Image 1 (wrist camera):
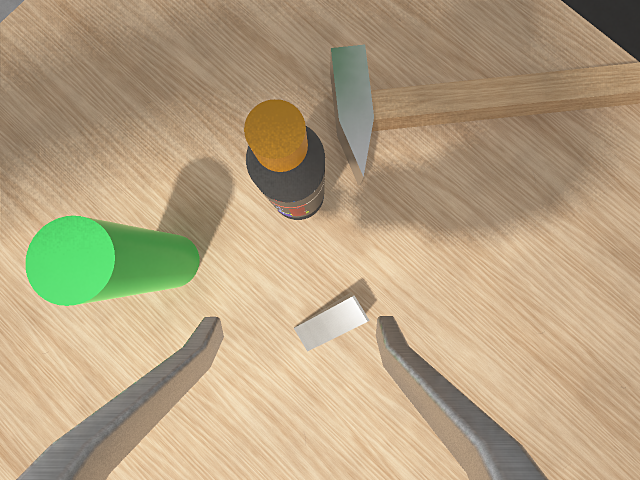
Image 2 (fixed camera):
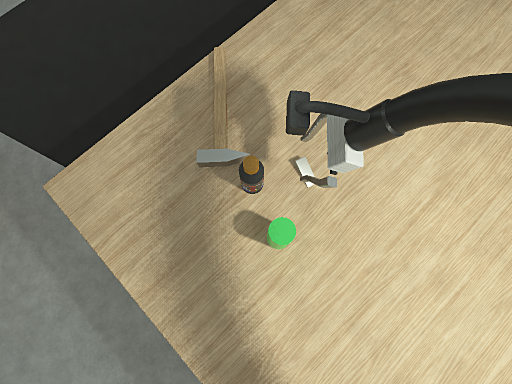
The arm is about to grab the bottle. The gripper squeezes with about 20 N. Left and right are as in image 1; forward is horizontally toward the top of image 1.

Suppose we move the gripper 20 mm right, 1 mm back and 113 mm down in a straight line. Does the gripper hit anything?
No.
